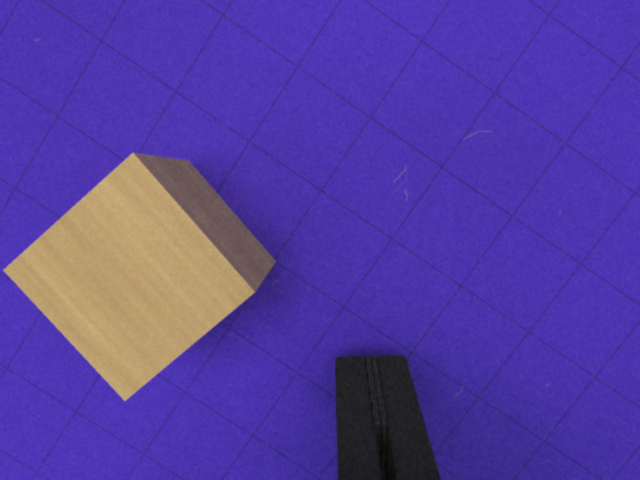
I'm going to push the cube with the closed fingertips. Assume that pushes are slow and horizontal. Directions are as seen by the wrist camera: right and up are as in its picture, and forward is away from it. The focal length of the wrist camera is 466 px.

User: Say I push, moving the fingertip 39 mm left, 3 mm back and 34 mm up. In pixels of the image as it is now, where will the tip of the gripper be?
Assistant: [233, 268]

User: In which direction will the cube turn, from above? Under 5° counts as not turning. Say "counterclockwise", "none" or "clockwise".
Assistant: counterclockwise
